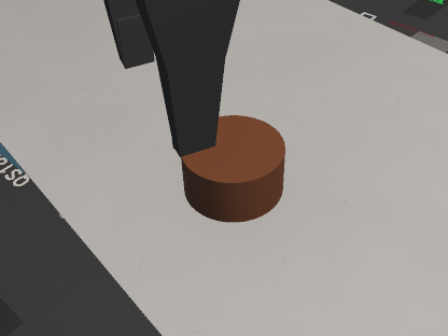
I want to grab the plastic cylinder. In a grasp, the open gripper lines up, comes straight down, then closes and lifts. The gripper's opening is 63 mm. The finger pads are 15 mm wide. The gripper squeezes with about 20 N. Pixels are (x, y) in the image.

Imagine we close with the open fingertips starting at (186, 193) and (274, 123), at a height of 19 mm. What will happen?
It's held firmly, and lifts cleanly.
